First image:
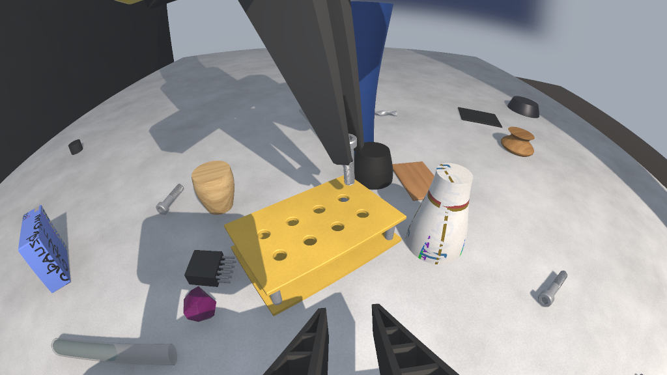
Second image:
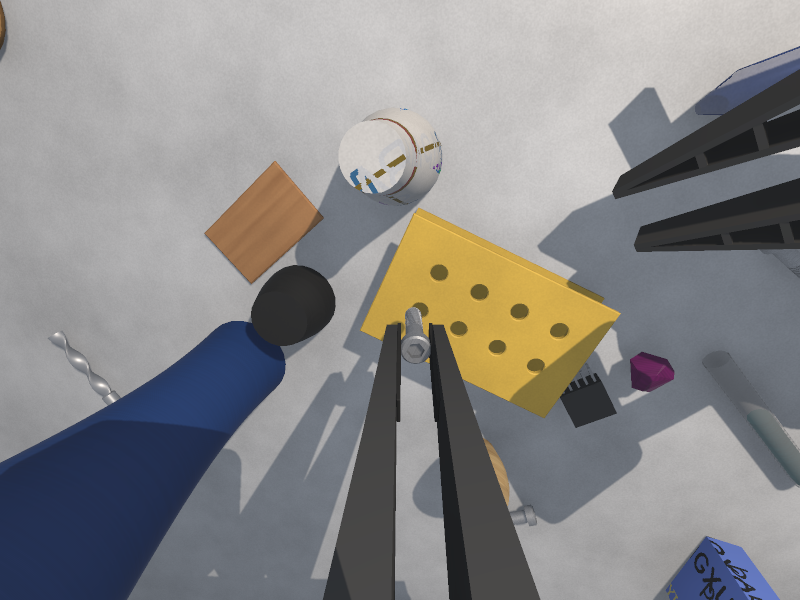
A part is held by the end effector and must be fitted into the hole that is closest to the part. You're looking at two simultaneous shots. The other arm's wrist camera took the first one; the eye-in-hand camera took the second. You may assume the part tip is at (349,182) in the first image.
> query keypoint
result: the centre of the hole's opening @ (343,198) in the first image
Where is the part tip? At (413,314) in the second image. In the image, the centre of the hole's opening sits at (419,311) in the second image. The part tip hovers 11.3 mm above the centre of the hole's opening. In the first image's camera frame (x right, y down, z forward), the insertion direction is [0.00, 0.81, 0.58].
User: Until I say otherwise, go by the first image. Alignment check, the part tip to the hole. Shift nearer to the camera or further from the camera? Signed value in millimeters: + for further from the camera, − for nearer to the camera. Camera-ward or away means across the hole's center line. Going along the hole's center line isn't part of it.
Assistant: 0

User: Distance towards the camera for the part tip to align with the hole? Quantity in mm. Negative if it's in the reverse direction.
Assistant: 0

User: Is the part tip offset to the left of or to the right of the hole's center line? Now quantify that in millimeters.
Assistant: 3 mm right

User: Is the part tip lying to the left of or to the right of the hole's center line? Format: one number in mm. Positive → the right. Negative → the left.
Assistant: 3

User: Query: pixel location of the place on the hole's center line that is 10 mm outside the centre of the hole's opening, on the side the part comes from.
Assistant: (343,183)

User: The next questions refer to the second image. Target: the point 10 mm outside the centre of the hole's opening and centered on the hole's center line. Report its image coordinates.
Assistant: (417,320)

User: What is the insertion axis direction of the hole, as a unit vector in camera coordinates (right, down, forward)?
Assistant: [0.13, -0.32, 0.94]

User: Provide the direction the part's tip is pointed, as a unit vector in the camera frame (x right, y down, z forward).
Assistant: [0.00, -0.33, 0.94]

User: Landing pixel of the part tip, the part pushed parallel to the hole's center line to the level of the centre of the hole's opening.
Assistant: (416,303)

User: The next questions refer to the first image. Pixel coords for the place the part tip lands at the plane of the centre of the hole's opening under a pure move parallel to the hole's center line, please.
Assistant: (348,198)
